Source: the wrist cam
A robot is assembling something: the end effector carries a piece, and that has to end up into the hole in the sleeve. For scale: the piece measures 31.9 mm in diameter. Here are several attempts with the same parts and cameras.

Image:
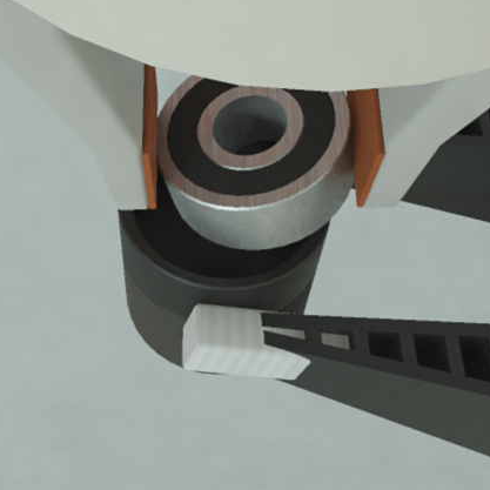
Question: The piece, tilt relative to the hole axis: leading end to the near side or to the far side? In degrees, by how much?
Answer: 2 degrees to the far side

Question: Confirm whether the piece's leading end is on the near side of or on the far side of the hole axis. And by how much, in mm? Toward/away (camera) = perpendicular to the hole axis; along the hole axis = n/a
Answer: 2 mm to the far side
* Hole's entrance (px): [225, 194]
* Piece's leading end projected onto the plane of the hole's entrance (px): [258, 189]

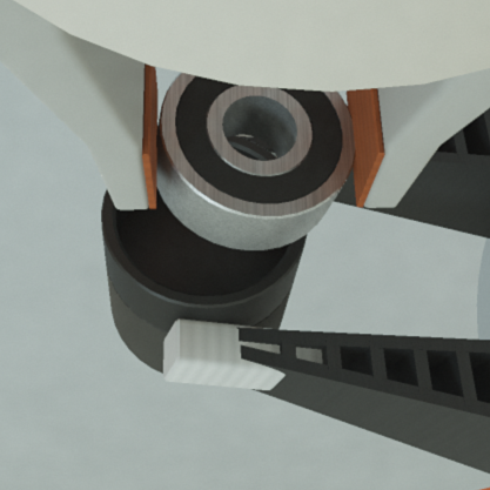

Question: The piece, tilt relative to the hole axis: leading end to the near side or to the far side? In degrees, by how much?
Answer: 4 degrees to the far side

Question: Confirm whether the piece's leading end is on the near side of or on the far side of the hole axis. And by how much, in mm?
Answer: 3 mm to the far side
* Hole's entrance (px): [205, 212]
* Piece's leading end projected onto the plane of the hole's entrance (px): [239, 204]

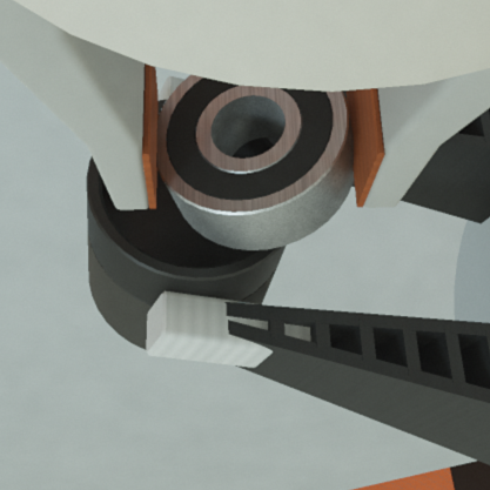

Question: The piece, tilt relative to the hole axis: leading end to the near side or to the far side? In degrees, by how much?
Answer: 5 degrees to the far side

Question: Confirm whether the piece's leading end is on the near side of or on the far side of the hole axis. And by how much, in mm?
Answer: 2 mm to the far side
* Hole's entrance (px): [195, 182]
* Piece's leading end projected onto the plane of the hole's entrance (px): [256, 185]

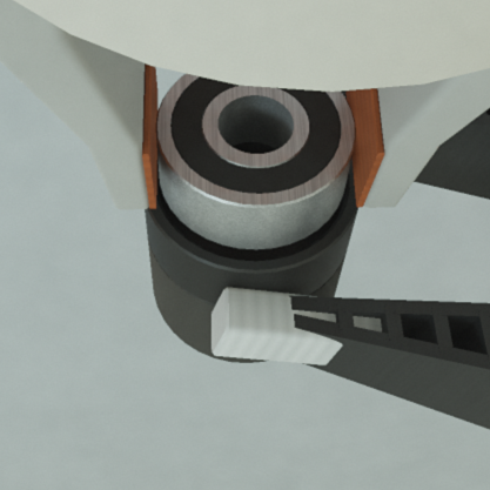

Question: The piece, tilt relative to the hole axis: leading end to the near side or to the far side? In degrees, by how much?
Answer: 0 degrees

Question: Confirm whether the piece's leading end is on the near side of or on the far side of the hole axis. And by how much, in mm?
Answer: 0 mm
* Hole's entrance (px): [251, 176]
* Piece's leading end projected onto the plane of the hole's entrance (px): [251, 176]
